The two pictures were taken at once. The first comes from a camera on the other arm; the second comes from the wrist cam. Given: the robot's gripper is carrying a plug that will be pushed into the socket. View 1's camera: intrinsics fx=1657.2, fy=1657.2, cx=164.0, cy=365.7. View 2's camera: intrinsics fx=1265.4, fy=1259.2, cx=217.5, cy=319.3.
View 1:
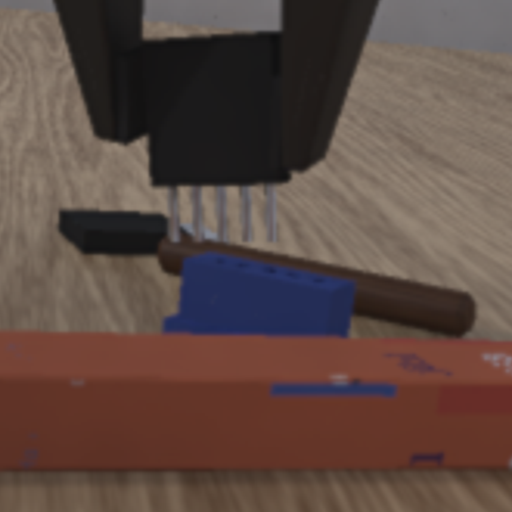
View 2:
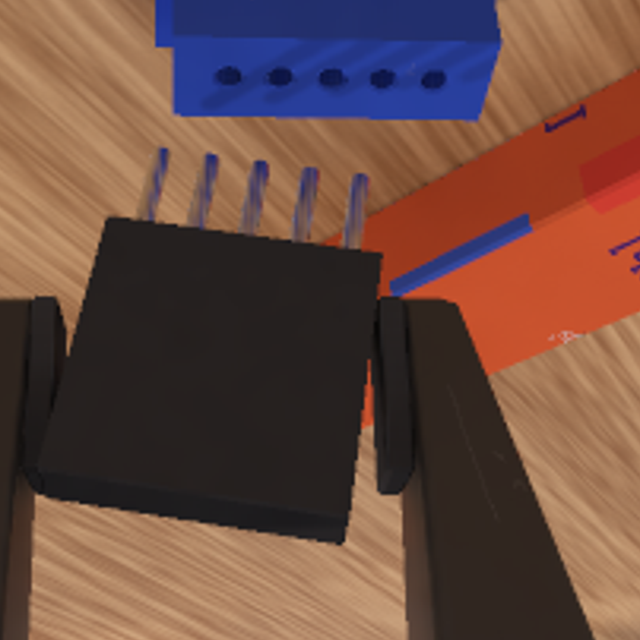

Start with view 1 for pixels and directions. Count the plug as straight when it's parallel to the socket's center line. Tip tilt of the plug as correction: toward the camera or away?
As correction, the tip should be tilted 4° away from the camera.
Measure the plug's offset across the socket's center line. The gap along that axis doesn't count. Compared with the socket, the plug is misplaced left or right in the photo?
Left
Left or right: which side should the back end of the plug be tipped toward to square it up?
Right
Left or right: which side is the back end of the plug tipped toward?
Left
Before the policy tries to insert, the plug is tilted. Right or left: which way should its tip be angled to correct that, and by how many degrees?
Left, 9 degrees
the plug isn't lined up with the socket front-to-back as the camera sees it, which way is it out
forward, toward the camera
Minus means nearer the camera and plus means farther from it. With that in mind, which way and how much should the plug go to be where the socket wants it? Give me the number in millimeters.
+3.5 mm
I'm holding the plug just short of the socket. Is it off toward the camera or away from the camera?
It's off toward the camera.
